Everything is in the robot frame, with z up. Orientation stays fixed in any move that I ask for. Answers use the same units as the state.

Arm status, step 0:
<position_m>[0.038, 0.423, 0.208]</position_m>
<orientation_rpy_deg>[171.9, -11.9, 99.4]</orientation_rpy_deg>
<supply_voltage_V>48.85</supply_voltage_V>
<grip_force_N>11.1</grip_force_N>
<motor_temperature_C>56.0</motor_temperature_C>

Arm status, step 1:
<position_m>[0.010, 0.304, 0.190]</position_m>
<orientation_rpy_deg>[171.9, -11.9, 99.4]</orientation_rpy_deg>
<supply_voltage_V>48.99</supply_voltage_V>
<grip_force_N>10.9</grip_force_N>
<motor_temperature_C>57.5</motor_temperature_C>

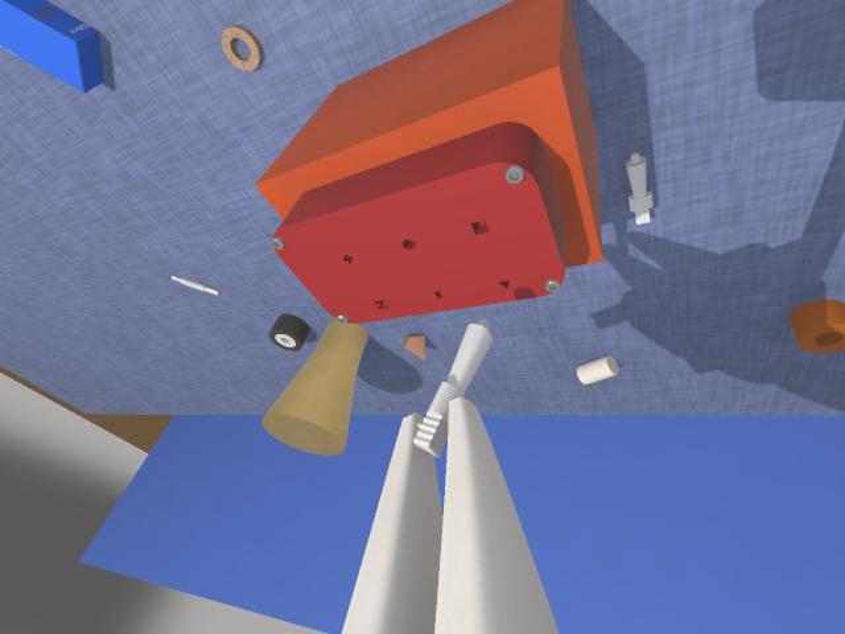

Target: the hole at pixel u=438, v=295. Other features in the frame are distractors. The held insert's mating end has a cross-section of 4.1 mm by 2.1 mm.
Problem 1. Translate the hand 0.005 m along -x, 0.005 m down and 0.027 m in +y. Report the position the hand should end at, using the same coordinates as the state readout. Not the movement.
[0.005, 0.331, 0.185]
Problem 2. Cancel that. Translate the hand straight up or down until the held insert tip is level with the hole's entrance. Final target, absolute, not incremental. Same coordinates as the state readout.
[0.010, 0.304, 0.163]
